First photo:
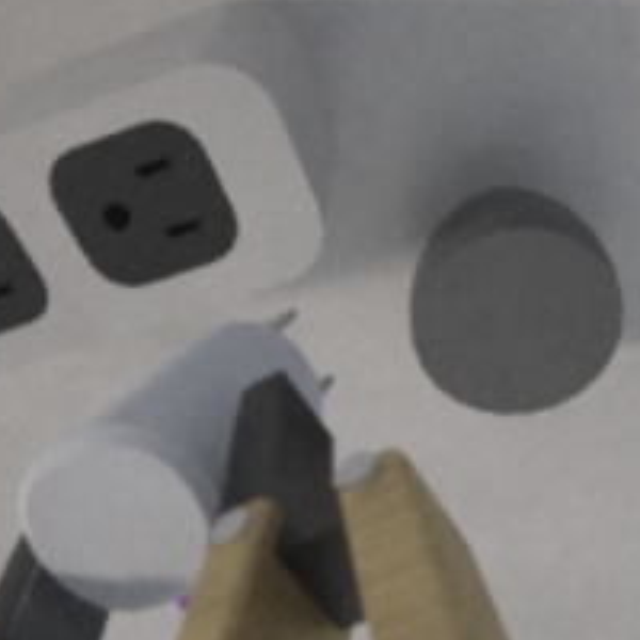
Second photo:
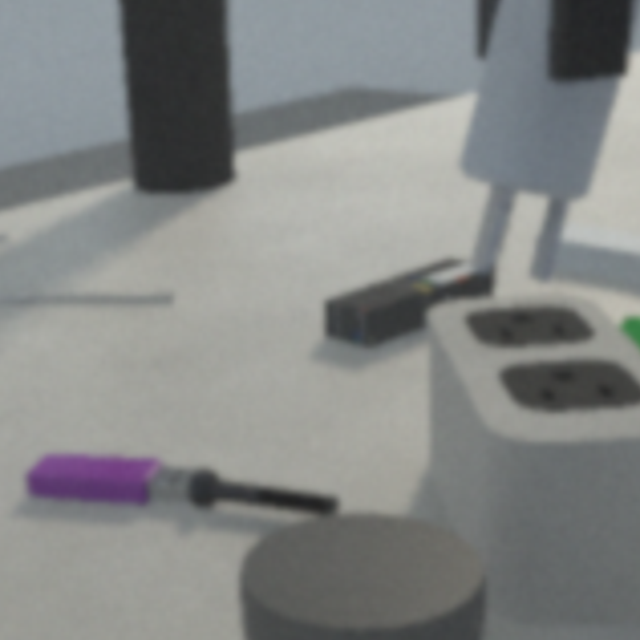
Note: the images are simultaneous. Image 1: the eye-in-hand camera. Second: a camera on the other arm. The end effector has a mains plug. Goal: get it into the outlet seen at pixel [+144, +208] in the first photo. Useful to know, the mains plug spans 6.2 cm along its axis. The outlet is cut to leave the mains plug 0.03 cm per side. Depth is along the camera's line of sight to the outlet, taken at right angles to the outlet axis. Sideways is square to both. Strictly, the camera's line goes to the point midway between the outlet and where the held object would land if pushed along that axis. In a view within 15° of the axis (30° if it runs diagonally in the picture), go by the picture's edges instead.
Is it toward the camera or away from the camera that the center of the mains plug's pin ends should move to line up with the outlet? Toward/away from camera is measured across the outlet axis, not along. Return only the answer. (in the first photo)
toward
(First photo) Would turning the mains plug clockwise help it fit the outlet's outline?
Yes.
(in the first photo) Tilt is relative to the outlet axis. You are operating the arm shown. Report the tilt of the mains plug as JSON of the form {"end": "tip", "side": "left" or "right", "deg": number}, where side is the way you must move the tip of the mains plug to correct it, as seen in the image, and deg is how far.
{"end": "tip", "side": "left", "deg": 15}
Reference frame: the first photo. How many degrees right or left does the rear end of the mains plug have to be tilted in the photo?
15° right.
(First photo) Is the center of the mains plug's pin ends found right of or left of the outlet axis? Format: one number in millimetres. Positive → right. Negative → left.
30.1
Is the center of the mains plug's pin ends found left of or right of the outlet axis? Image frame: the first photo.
right
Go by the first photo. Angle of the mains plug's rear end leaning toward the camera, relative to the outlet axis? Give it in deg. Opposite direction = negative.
8
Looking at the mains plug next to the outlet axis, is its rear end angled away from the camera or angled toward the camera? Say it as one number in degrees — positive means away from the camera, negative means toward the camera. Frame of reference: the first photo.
-8
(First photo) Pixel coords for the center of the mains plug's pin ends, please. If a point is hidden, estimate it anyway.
[275, 363]
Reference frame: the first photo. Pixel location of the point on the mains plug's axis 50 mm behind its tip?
[157, 485]
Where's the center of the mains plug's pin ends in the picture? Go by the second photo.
[497, 270]
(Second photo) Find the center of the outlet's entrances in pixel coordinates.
[571, 384]
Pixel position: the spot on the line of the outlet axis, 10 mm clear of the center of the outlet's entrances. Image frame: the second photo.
[572, 342]
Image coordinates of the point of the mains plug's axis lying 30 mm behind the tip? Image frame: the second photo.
[538, 121]
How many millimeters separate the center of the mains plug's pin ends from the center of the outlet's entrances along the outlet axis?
34.5 mm
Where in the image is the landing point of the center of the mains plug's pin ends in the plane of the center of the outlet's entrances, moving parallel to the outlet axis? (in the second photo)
[495, 426]
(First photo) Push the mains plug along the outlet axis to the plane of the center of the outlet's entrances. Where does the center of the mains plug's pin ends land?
[292, 271]
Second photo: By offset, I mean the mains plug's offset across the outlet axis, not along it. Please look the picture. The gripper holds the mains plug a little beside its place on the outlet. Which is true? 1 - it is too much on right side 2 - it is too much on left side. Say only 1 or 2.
2
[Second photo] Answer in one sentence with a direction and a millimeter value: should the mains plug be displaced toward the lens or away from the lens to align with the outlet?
It should be displaced 25.8 mm away from the lens.
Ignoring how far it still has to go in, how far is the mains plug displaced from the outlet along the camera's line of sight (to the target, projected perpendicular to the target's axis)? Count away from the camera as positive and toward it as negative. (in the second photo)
-25.8 mm
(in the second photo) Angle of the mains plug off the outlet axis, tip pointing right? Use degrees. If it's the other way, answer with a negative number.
-14
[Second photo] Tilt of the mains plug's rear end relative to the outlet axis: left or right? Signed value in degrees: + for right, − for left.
14
